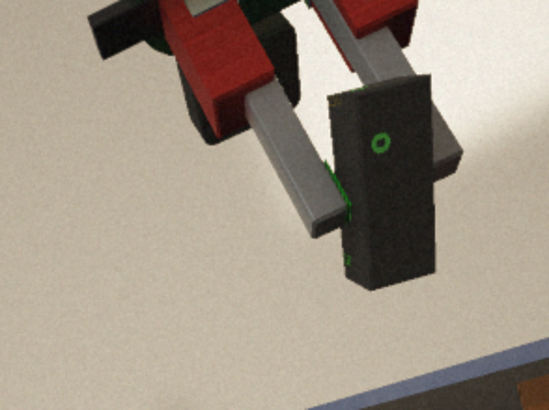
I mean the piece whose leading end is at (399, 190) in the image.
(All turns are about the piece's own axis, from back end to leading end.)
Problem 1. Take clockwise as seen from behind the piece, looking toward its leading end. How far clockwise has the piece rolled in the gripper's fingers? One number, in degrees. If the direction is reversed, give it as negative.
-10

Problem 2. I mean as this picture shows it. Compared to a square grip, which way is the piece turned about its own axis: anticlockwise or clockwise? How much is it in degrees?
Clockwise, 10°

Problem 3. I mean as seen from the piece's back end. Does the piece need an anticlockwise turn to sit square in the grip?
No
